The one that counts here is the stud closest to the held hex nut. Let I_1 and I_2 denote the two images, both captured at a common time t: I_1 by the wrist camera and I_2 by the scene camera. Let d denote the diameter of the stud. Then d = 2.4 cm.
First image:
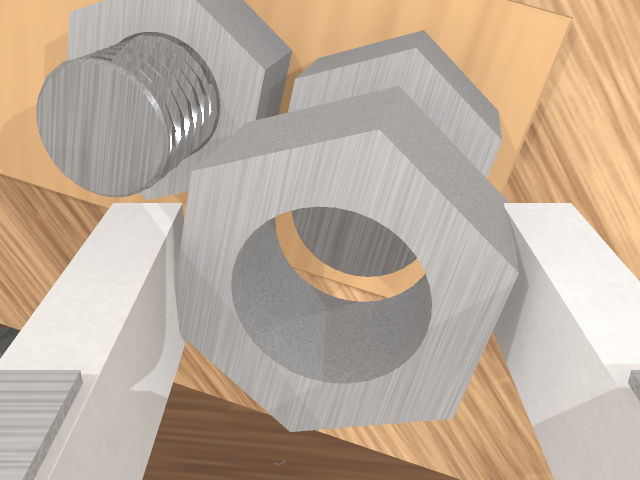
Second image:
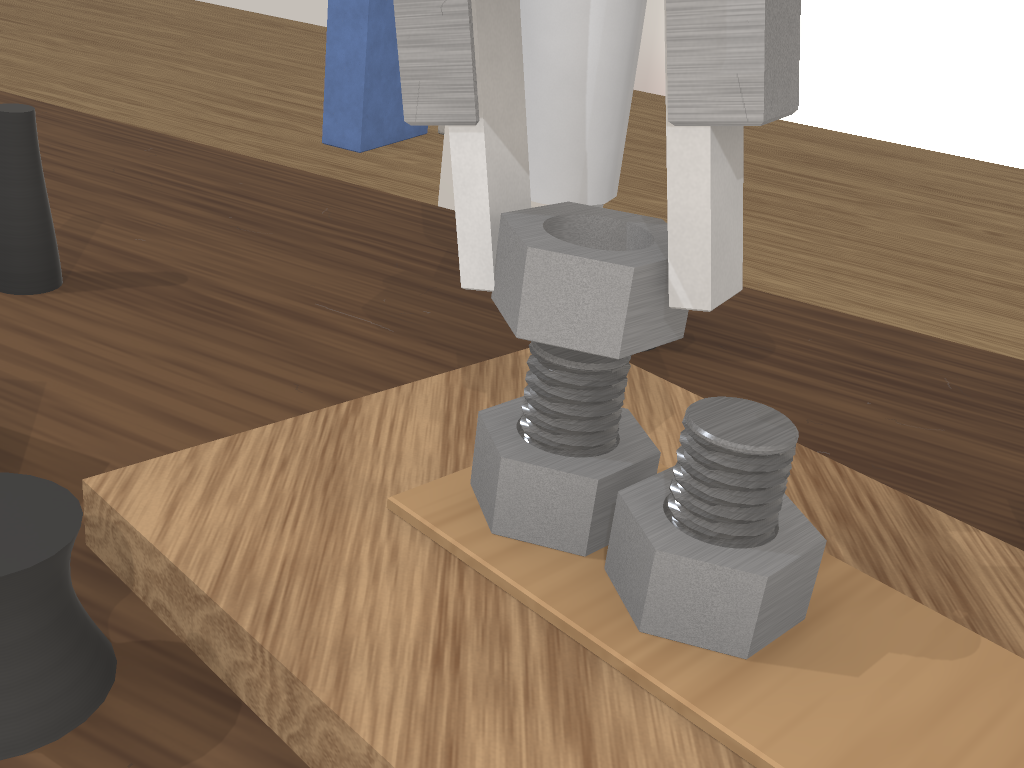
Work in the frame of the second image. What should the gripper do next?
It's lined up and straight, so slide it straight on.
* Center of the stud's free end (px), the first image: (361, 214)
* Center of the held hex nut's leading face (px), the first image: (355, 229)
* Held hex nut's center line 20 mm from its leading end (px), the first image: (329, 299)
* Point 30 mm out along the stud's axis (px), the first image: (322, 317)
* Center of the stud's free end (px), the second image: (581, 343)
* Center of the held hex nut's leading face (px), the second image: (585, 318)
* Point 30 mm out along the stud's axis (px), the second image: (601, 216)
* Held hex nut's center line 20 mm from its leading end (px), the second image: (598, 233)
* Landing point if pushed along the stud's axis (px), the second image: (581, 343)
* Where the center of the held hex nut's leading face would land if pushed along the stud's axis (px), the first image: (362, 213)
